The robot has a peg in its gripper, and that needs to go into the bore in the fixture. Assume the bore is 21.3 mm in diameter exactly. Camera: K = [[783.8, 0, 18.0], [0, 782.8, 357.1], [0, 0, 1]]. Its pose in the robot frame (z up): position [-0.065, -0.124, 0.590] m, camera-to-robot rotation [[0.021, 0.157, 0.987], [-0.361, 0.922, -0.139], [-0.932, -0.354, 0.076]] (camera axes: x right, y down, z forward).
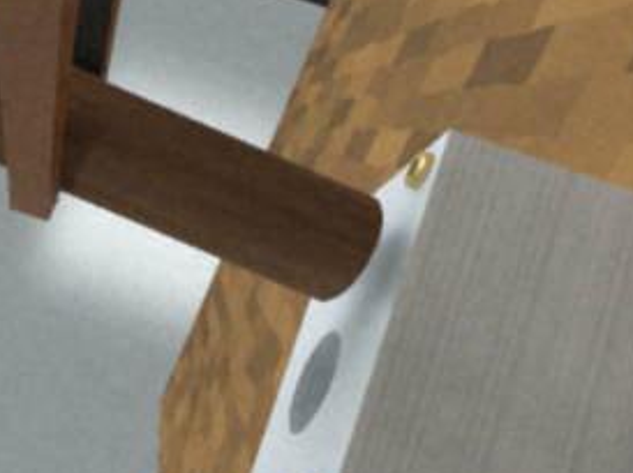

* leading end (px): (352, 252)
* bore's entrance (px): (313, 382)
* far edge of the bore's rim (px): (301, 373)
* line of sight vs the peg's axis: 70°
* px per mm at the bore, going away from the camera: 1.5
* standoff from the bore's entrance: 5.8 mm
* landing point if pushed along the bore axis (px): (385, 264)
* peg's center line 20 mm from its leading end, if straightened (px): (241, 213)
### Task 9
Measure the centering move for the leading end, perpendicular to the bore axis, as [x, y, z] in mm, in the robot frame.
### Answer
[18.3, 19.3, 0.0]
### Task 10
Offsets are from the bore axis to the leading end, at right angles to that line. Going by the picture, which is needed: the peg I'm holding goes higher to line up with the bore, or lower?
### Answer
lower
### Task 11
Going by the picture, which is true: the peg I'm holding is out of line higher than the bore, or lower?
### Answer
higher
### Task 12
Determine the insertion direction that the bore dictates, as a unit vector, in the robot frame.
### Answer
[0.00, 0.00, -1.00]
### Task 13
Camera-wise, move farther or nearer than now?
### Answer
Farther
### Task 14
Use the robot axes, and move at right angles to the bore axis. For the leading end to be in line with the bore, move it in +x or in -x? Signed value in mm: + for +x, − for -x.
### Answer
18.3
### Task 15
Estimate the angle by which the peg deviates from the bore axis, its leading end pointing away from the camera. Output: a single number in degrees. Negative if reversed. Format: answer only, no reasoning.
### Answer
6
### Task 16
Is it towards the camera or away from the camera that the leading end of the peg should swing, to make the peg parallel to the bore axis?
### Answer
towards
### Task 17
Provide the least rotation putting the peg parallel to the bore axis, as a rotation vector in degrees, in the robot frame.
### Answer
[-1, 6, 0]
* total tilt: 6°
